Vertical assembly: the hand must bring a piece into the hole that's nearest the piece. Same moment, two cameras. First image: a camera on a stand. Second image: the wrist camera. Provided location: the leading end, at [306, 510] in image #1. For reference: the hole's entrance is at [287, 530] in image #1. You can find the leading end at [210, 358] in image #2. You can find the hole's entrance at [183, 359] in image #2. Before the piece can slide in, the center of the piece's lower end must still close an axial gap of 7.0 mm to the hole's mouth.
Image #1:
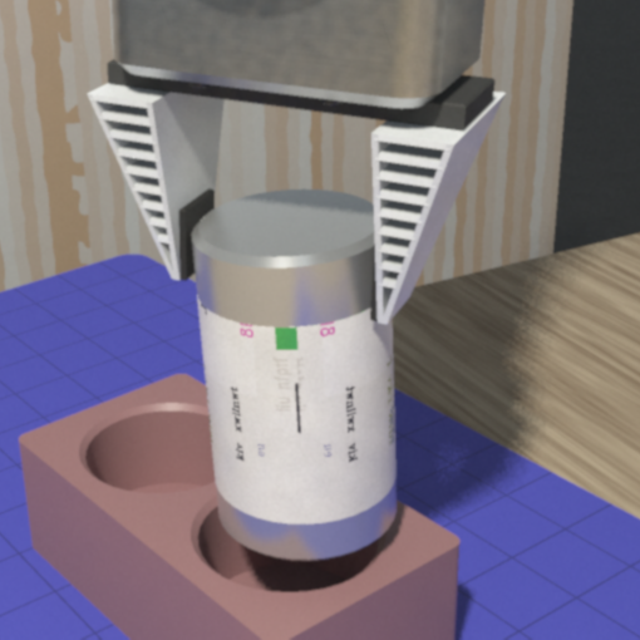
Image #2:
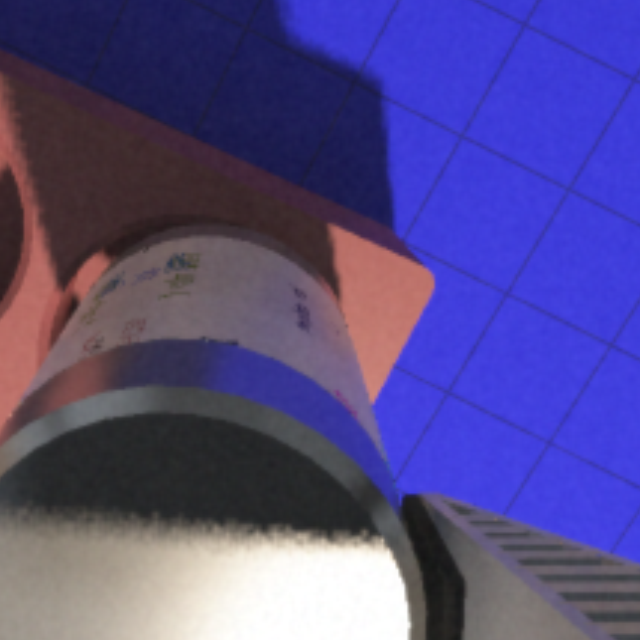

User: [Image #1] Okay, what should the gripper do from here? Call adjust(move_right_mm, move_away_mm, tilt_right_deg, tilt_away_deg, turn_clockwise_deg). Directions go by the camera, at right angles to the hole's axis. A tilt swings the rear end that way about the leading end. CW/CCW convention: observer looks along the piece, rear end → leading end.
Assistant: adjust(-5.8, -0.1, 2, 0, 0)
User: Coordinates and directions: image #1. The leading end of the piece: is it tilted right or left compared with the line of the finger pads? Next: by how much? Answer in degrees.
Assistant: 5° right
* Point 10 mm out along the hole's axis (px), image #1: [286, 501]
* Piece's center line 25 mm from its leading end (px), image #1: [302, 436]
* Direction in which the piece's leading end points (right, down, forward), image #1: [0.11, 0.90, 0.42]
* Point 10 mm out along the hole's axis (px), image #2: [181, 375]
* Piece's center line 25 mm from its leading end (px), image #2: [203, 406]
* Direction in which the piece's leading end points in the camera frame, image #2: [0.12, -0.23, 0.96]
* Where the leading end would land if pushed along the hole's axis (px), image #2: [210, 347]
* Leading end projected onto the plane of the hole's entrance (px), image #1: [307, 530]
